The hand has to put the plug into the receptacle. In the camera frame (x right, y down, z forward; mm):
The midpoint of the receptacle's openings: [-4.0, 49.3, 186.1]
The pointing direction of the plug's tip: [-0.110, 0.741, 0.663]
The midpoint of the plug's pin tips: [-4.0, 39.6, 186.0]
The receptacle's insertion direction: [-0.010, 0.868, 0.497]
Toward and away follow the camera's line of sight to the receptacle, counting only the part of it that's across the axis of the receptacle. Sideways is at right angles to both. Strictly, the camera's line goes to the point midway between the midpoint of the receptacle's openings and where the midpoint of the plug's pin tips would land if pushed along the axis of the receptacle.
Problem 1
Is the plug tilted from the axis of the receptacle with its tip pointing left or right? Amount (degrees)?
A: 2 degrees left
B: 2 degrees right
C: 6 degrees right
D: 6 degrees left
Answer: D

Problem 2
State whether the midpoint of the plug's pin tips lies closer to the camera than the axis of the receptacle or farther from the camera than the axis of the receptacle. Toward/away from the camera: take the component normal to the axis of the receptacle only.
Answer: Farther

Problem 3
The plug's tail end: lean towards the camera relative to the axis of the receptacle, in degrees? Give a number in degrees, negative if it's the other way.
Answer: 12
